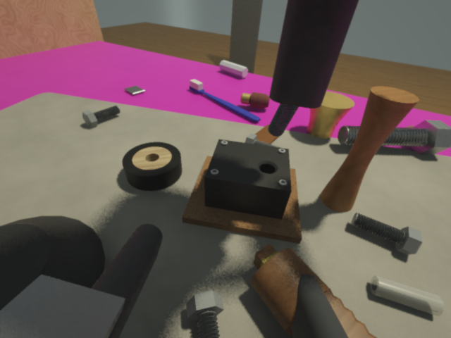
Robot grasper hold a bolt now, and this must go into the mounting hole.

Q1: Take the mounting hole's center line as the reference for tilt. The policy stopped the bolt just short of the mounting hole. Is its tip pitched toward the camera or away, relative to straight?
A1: Its tip is pitched away from the camera.

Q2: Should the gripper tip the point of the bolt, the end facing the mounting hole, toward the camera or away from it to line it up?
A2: Toward the camera

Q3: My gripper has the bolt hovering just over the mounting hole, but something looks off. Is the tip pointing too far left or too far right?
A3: Too far left.

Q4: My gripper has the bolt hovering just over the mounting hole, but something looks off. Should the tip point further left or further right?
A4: Further right.

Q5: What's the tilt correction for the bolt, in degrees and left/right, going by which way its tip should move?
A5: 12° right
